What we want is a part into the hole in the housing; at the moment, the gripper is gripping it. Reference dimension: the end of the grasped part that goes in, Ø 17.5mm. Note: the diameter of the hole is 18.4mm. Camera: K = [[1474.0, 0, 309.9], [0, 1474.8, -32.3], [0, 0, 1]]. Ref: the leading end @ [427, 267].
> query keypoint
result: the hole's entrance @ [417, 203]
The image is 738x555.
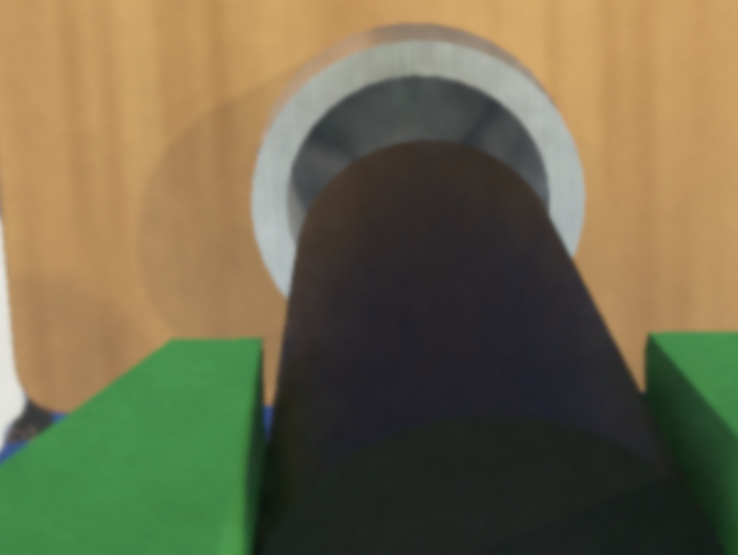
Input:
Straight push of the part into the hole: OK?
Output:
Yes. It's lined up and straight, so slide it straight in.
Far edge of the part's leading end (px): [448, 390]
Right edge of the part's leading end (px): [559, 246]
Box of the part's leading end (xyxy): [294, 140, 559, 391]
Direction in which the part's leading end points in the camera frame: [0.01, -0.18, 0.98]
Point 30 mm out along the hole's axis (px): [452, 405]
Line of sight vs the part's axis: 22.0 degrees
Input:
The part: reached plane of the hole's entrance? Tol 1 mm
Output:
No
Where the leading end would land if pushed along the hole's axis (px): [416, 202]
